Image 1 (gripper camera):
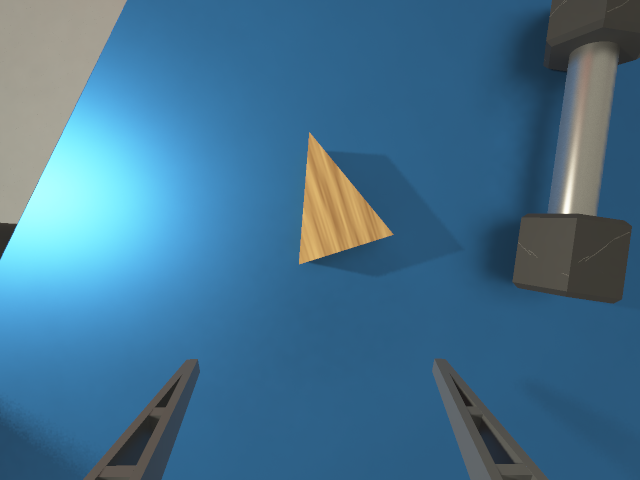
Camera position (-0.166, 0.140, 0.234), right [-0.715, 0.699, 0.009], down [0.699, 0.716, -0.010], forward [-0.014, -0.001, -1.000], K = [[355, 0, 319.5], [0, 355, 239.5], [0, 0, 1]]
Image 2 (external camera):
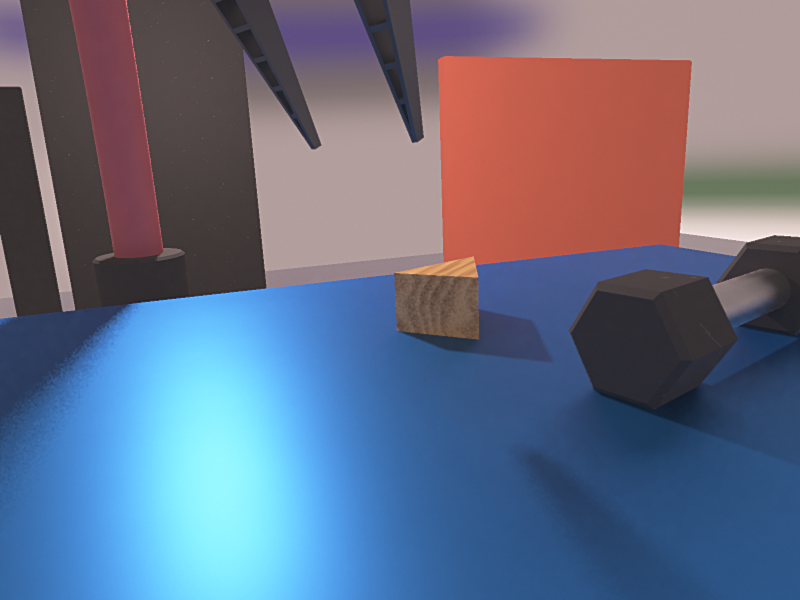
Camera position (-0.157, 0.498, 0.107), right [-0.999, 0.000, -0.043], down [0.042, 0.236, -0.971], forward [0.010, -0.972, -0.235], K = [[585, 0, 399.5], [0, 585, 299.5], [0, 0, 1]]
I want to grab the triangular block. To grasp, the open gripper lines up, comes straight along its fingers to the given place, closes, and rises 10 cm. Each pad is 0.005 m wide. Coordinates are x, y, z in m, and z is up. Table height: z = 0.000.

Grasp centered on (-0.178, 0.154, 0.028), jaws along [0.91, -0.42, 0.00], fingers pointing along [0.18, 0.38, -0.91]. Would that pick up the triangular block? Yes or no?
Yes

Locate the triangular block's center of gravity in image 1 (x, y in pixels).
(332, 213)
